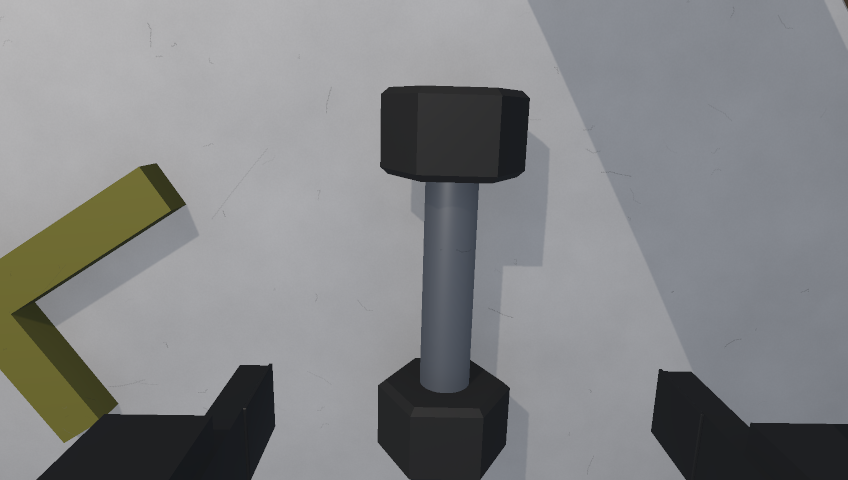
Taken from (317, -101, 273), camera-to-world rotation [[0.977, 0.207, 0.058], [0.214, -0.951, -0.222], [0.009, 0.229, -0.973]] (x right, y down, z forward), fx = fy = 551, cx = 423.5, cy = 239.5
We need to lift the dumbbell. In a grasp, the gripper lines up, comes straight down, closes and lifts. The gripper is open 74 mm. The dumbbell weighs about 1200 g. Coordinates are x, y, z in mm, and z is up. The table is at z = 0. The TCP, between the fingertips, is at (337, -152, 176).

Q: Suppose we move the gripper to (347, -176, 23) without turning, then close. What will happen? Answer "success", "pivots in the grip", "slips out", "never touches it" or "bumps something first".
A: success

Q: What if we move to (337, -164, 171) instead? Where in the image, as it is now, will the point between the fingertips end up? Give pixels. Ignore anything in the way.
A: (449, 437)

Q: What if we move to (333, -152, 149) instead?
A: (440, 338)

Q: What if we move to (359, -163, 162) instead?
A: (540, 426)

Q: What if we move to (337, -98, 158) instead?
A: (519, 116)

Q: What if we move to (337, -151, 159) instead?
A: (459, 353)

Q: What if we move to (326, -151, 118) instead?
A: (411, 287)
